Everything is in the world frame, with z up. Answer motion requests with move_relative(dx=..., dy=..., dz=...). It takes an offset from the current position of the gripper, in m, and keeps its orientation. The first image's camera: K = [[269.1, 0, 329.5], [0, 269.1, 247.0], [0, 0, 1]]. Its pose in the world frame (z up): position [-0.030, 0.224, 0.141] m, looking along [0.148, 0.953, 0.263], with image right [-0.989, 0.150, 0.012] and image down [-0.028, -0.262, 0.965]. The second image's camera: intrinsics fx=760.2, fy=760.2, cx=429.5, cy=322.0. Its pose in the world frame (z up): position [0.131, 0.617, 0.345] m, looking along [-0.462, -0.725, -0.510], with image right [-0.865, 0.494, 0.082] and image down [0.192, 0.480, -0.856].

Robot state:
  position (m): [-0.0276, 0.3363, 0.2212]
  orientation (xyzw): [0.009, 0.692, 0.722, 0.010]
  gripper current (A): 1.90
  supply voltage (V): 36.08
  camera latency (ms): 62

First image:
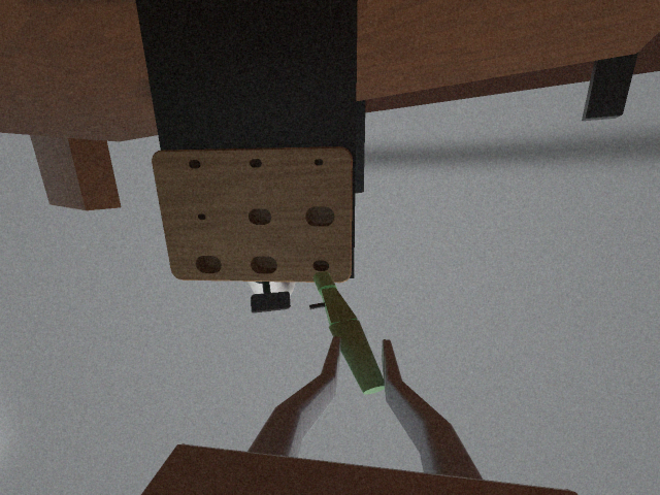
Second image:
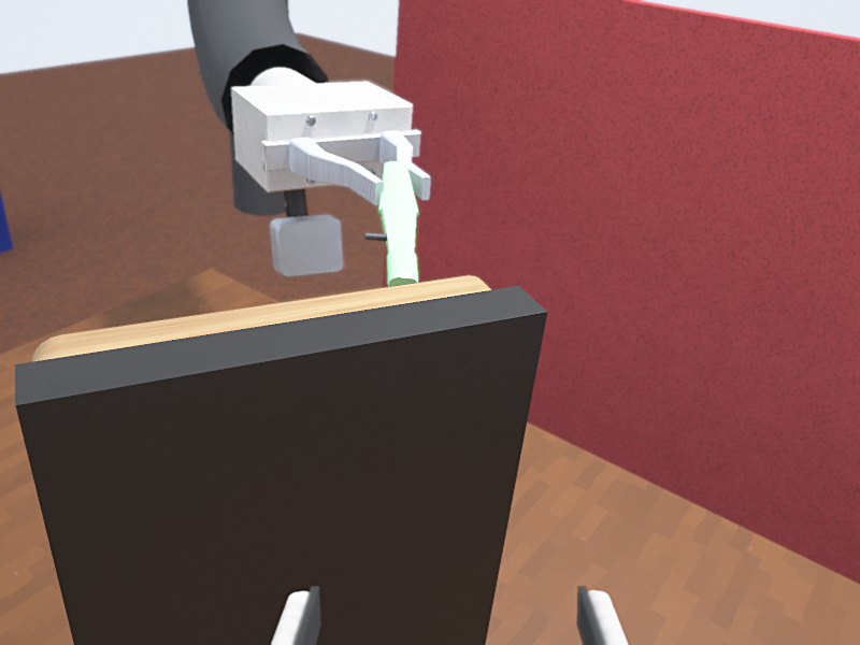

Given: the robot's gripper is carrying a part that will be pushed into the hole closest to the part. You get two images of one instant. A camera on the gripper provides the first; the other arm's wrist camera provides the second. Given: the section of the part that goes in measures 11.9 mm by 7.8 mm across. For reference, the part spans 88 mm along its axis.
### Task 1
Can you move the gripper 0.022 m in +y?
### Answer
move_relative(dx=0.0000, dy=0.0220, dz=0.0000)
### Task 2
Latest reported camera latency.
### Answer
62 ms
